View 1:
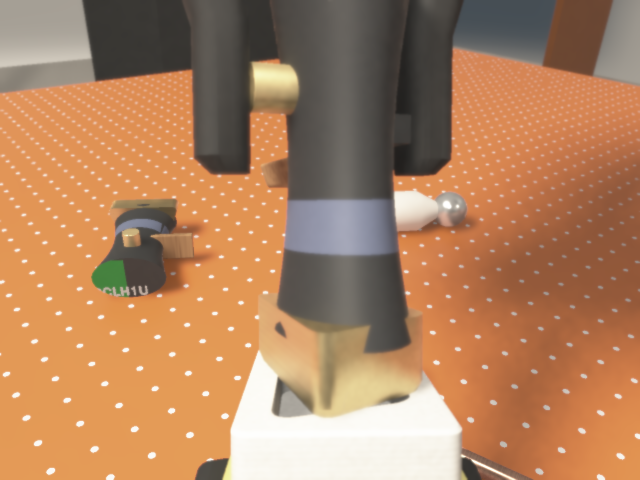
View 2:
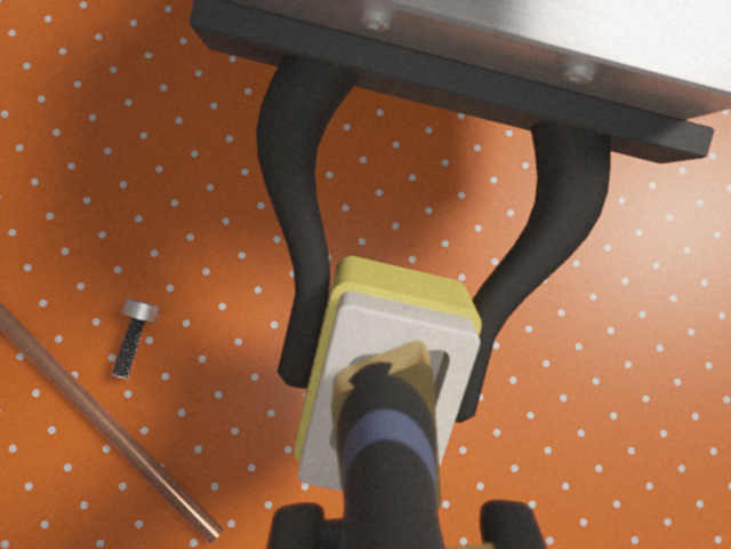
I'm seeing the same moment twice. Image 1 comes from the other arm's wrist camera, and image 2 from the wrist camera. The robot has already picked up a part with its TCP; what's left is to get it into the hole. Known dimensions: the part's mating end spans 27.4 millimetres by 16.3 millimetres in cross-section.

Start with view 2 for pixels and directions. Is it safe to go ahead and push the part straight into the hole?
No. Turn the part 18.9 degrees clockwise, as seen from its rear end. Then push it straight in.
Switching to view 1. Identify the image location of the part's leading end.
x=339, y=376
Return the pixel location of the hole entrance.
x=338, y=377
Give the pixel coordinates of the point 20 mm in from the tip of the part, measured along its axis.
x=338, y=227
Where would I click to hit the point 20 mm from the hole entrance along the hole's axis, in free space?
x=338, y=228
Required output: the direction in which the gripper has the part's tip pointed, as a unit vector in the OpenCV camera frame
[0.01, 1.00, 0.07]
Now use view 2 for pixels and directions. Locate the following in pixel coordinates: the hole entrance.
x=385, y=412
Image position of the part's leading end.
x=384, y=413
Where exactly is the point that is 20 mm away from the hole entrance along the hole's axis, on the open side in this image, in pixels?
x=389, y=485
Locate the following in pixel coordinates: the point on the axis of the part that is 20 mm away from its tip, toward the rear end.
x=388, y=485
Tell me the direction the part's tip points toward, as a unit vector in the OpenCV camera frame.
[0.00, -0.31, 0.95]
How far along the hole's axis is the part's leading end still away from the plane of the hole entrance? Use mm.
0 mm
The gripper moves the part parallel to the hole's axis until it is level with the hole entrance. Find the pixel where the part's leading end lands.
x=384, y=412
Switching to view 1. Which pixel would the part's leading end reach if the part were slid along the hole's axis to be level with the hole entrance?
x=339, y=377
